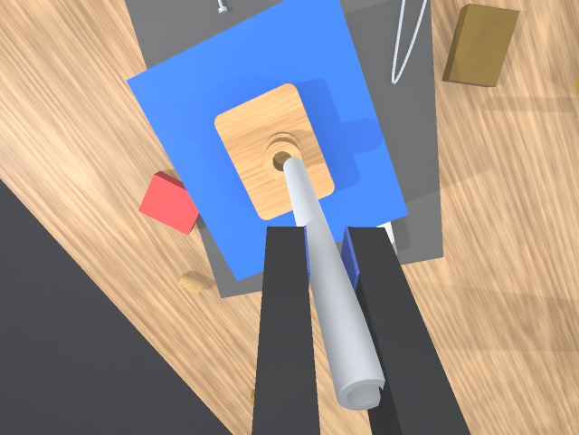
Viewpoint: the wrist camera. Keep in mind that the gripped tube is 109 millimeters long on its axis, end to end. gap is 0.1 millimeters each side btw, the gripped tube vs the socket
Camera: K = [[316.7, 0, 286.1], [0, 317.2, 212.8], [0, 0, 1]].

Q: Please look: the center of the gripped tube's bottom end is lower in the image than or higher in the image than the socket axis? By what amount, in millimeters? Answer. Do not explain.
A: 1 mm lower
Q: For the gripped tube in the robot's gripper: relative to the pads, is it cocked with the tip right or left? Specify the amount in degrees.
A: 5 degrees left
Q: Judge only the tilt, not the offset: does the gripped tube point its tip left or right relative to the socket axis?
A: left
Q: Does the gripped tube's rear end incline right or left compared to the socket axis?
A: right
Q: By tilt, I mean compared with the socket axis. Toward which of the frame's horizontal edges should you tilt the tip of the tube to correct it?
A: Toward the bottom edge
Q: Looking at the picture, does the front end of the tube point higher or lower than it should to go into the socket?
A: higher
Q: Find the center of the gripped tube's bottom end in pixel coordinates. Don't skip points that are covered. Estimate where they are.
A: [293, 167]
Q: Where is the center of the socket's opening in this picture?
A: [282, 161]
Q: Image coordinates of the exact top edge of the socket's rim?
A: [282, 151]
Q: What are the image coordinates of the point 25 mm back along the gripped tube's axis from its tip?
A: [300, 189]
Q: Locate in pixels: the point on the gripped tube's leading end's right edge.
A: [304, 166]
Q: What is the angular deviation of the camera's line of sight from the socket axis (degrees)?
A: 10
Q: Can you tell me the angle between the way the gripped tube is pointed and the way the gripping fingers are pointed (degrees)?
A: 8
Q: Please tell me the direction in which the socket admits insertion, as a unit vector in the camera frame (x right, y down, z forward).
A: [-0.01, -0.33, 0.94]
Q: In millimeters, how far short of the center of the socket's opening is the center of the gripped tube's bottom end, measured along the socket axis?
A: Unclear from nearly end-on: roughly 4 to 21 mm. A side view would settle it.
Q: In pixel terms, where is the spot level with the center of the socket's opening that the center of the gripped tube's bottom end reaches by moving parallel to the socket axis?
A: [293, 162]
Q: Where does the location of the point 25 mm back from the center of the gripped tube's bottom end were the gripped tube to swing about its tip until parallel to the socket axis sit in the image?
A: [295, 179]
